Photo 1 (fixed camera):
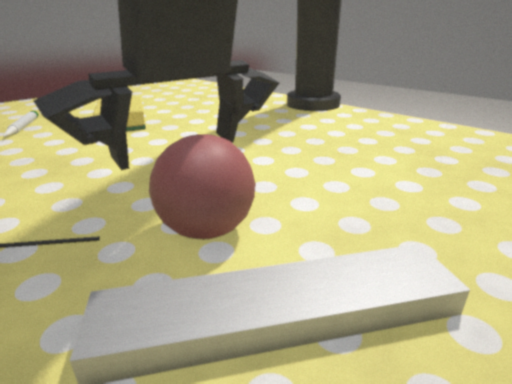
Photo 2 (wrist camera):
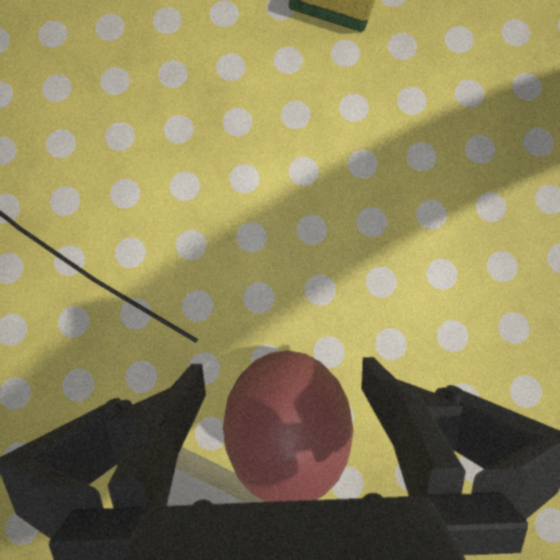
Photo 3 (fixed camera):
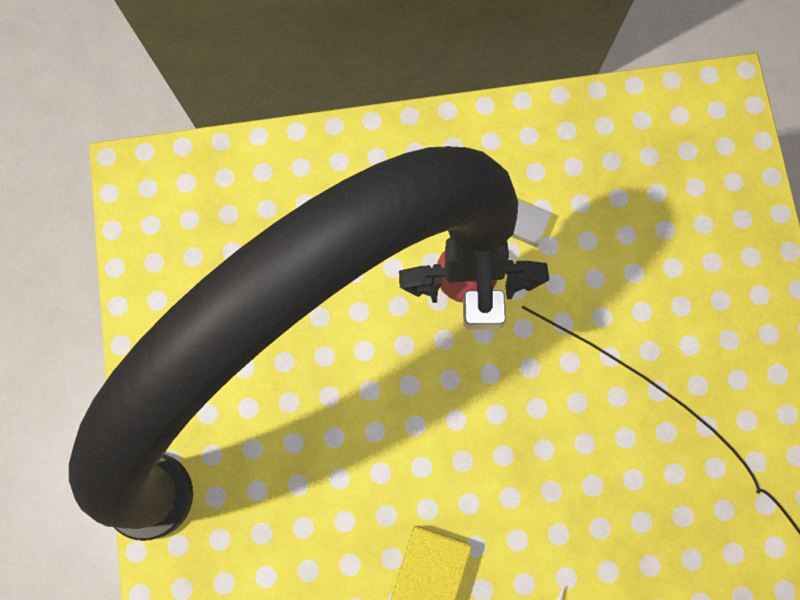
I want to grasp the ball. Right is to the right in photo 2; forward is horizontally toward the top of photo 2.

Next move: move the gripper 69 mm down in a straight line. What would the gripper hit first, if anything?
The ball
